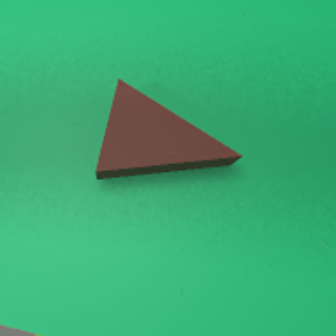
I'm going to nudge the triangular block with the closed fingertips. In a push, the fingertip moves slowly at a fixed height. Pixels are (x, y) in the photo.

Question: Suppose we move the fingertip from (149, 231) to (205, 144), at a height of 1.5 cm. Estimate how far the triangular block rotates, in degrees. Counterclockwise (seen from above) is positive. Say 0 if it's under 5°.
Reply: 24
